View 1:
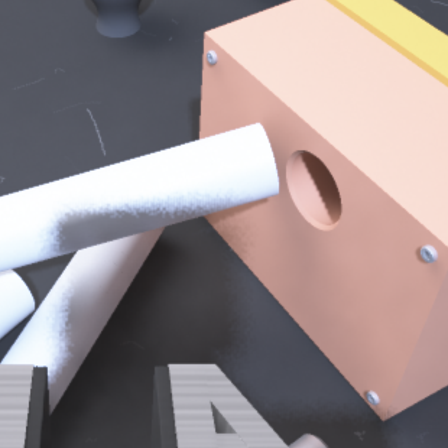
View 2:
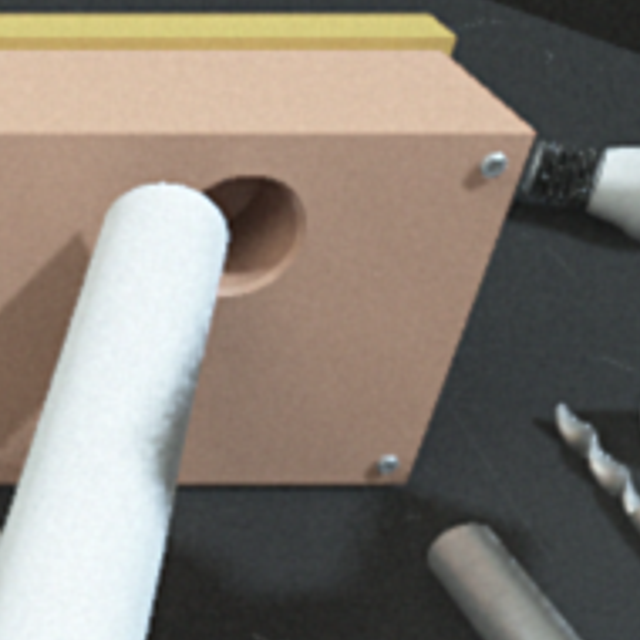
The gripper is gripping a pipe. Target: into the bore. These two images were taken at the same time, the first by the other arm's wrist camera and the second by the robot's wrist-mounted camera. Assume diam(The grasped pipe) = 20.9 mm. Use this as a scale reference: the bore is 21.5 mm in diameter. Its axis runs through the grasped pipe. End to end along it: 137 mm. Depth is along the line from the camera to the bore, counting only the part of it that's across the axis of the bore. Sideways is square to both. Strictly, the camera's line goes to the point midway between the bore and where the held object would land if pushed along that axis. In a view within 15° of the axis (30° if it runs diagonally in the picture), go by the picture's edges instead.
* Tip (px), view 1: (267, 159)
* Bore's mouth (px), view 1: (312, 190)
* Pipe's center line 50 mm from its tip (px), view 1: (97, 207)
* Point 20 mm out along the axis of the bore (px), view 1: (252, 217)
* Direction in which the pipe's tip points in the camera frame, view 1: [0.96, -0.27, -0.08]
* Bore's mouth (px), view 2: (237, 237)
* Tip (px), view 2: (163, 236)
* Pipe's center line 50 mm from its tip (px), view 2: (109, 440)
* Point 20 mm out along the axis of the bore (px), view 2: (269, 294)
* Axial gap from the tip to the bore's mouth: 0.0049 m
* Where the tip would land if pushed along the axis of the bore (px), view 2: (158, 223)
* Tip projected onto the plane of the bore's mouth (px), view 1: (281, 153)

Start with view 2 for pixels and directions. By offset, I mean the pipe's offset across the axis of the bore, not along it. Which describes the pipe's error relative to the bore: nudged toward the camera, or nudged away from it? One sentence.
It's nudged toward the camera.

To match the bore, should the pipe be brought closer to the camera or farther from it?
Farther

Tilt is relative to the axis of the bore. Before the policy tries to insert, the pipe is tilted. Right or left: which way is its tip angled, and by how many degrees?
Right, 22 degrees
